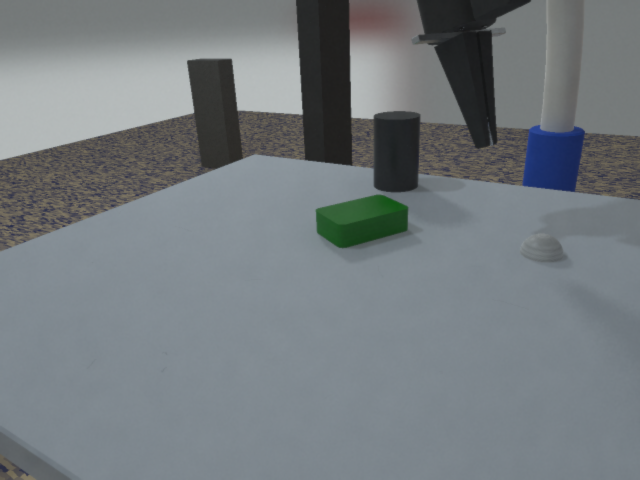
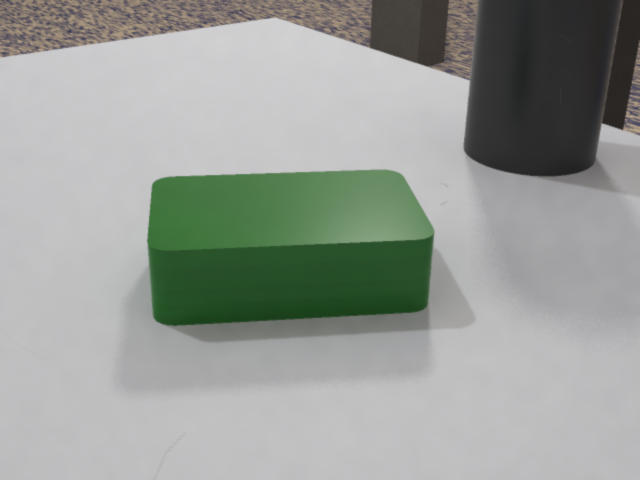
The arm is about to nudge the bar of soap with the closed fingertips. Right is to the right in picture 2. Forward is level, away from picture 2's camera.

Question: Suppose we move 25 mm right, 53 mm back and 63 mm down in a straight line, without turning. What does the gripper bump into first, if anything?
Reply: Nothing
